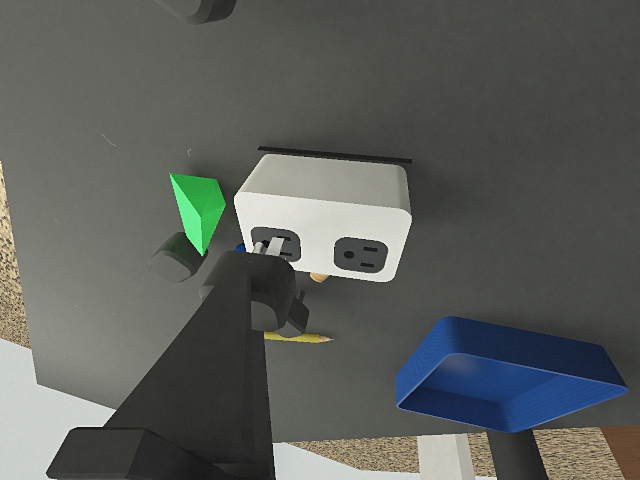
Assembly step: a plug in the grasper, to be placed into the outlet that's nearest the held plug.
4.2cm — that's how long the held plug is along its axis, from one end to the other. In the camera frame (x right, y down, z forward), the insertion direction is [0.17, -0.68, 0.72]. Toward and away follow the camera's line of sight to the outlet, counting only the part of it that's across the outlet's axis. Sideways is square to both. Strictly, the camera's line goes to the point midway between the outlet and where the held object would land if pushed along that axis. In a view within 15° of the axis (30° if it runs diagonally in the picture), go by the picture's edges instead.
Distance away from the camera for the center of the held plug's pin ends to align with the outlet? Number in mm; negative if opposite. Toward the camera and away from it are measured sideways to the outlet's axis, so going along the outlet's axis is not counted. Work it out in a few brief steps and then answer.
Leading end at (270, 246), outlet at (276, 245)
Gap along the axis ≈ 7.0 mm
Pushed straight in, it lands at (274, 237)
Its miss has a component of 6.8 px toward the camera
Scale that way ≈ 1.19 px/mm
Offset = 6.8 / 1.19 = 5.7 mm
Final answer: 5.7
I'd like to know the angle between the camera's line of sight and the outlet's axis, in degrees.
48°
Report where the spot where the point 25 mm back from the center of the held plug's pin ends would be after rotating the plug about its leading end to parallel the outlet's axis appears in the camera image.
(254, 282)
